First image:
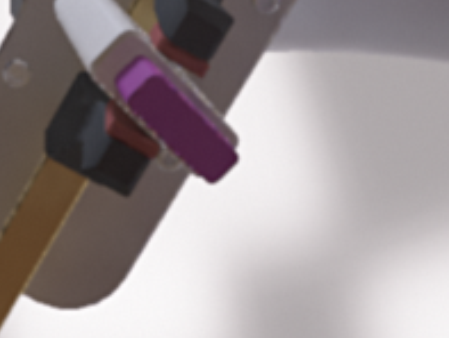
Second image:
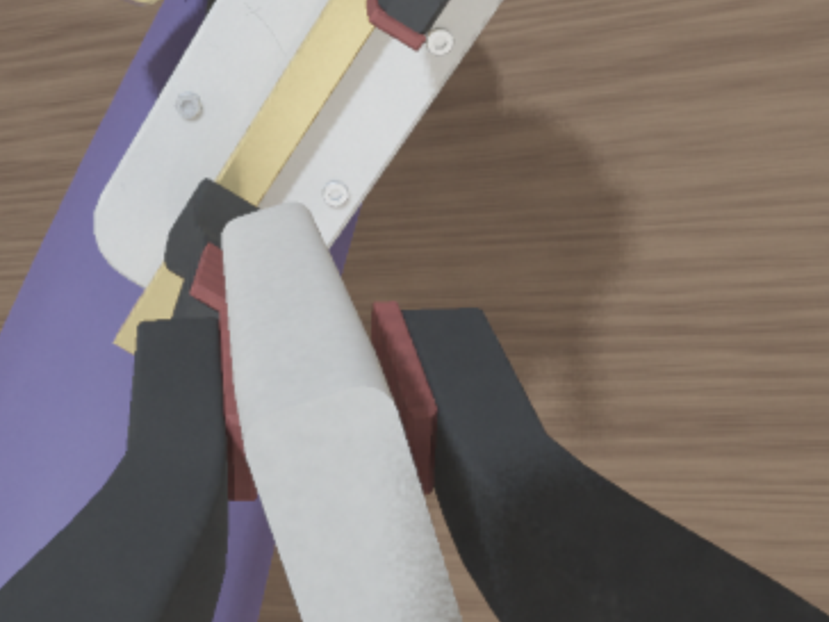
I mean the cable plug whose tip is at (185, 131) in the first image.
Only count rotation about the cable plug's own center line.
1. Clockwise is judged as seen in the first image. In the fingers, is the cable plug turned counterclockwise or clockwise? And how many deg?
16.1 degrees clockwise

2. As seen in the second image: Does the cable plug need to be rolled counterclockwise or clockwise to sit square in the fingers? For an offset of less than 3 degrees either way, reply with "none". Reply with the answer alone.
Clockwise

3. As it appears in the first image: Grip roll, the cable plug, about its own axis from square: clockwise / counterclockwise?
Clockwise
